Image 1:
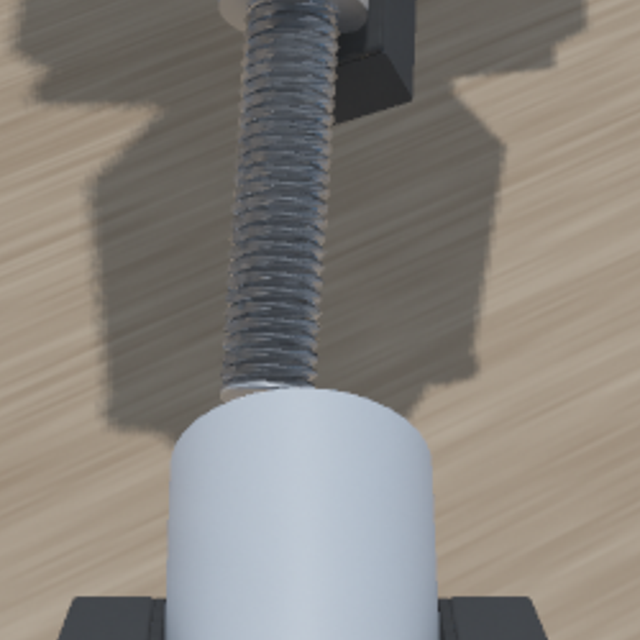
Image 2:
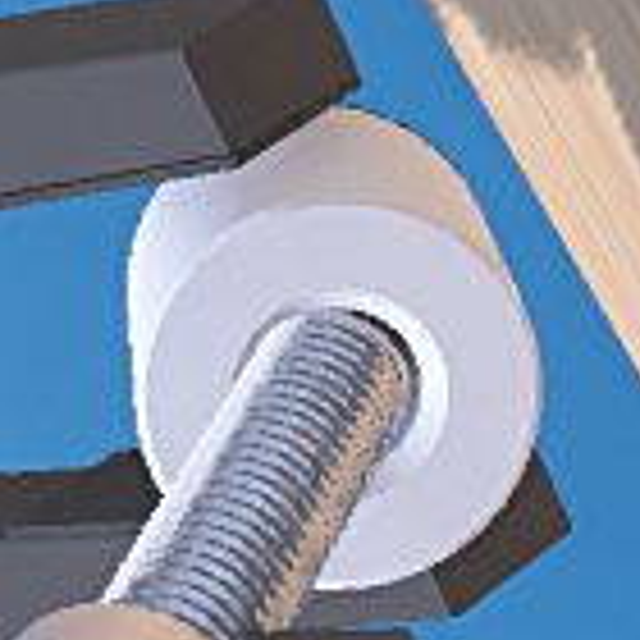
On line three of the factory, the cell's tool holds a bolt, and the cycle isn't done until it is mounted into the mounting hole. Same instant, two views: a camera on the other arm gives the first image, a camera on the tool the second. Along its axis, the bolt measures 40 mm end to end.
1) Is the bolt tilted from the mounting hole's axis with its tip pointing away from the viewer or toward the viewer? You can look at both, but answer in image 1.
Away
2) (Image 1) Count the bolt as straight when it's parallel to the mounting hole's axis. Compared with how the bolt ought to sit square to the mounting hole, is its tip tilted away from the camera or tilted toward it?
Away from the camera
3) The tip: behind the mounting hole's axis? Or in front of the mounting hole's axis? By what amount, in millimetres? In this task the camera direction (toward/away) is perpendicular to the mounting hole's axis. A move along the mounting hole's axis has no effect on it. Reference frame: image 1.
0 mm
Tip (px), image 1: (267, 401)
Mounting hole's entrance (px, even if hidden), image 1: (301, 466)
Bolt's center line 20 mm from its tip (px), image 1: (282, 166)
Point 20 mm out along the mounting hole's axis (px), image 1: (299, 272)
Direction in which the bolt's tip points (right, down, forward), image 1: [-0.06, 0.98, -0.21]
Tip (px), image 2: (334, 378)
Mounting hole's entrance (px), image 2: (339, 396)
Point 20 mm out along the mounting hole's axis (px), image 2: (367, 505)
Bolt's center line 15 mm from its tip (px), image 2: (249, 523)
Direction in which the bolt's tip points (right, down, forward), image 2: [0.30, -0.49, 0.82]
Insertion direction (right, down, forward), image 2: [-0.02, -0.30, 0.95]
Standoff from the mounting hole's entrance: 7 mm
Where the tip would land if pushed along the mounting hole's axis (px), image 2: (326, 345)
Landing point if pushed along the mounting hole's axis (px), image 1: (266, 469)
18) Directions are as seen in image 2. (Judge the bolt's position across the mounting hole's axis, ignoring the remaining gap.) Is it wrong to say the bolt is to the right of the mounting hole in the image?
Yes
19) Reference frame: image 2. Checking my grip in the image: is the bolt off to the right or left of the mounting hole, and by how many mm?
Left, 1 mm
